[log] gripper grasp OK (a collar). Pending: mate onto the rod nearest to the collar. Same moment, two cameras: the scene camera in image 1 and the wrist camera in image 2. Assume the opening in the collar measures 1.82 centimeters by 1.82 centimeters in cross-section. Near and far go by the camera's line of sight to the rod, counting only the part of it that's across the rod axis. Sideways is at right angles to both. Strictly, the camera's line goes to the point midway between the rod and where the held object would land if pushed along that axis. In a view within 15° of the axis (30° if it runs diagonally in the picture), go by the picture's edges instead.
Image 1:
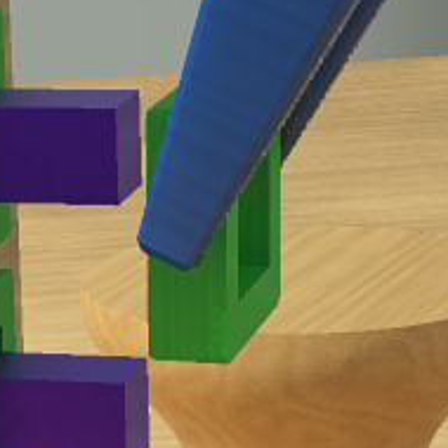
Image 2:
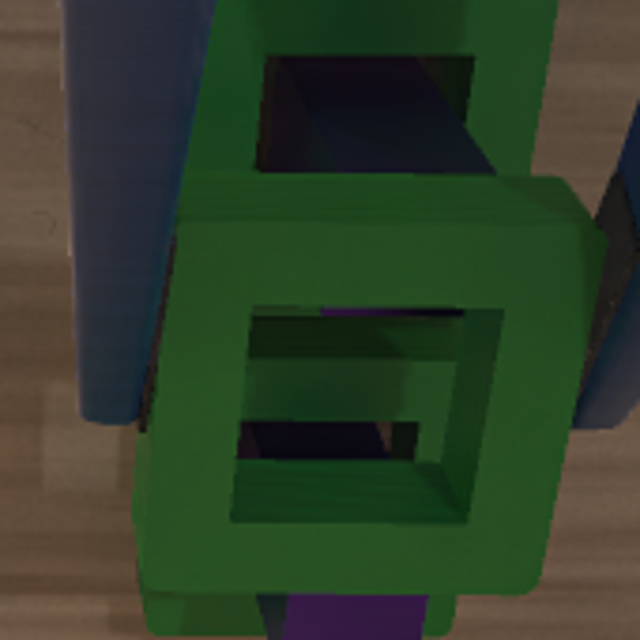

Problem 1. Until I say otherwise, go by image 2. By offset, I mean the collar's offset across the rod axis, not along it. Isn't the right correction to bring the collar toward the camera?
Yes
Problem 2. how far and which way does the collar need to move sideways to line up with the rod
8.4 mm right
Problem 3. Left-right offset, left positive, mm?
8.4 mm
